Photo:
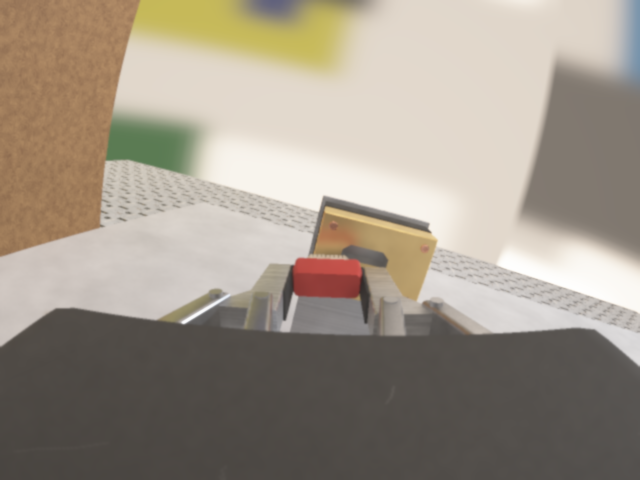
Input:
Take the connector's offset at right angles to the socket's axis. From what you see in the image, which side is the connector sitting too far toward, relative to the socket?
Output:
The left
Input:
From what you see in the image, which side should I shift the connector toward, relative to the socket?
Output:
The right
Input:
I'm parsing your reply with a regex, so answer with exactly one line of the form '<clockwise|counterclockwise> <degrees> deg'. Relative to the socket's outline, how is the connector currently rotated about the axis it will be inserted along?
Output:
counterclockwise 11.9 deg
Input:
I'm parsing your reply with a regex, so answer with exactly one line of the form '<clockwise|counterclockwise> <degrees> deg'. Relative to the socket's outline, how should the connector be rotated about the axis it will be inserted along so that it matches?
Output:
clockwise 11.9 deg
